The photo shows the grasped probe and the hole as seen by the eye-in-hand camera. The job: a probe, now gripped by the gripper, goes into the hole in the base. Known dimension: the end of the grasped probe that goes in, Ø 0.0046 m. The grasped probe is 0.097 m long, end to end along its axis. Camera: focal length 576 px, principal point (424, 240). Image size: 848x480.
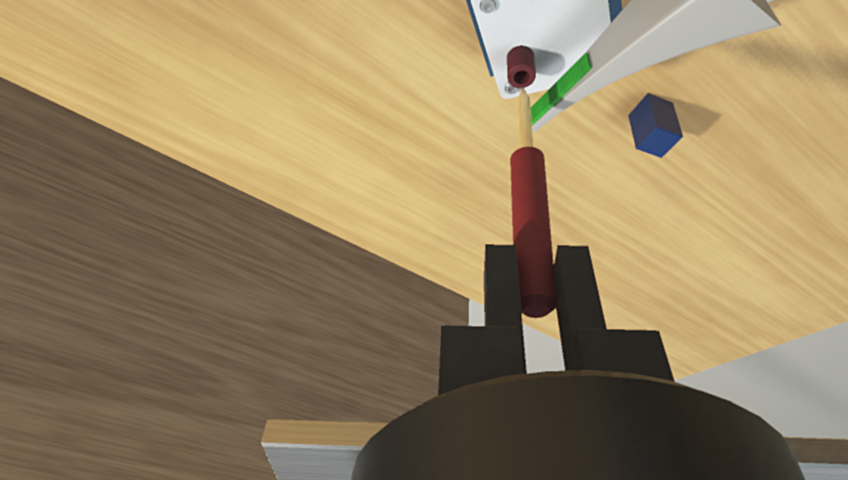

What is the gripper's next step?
It's lined up and straight, so guide it straight in.

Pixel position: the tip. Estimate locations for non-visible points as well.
(523, 87)

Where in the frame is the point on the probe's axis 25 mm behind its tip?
(525, 133)

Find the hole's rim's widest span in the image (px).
17 px

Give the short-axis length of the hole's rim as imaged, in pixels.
14 px

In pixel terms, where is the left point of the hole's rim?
(513, 78)

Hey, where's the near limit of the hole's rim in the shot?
(521, 70)

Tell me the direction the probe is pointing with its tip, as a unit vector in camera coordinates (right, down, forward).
[0.07, -0.79, 0.61]

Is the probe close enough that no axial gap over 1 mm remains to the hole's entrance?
No

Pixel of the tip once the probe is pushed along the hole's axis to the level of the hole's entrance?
(522, 76)
